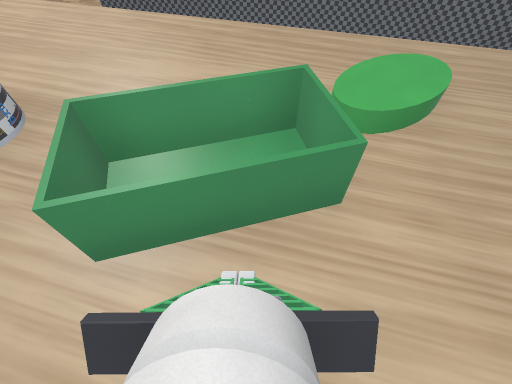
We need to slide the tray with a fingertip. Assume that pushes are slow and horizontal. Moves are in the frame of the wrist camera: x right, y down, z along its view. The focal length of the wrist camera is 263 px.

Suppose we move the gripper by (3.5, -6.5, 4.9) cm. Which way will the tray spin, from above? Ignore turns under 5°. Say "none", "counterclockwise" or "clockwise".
counterclockwise

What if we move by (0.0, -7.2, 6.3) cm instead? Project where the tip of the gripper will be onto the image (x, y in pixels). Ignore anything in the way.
(243, 162)

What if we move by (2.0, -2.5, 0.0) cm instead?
(274, 233)
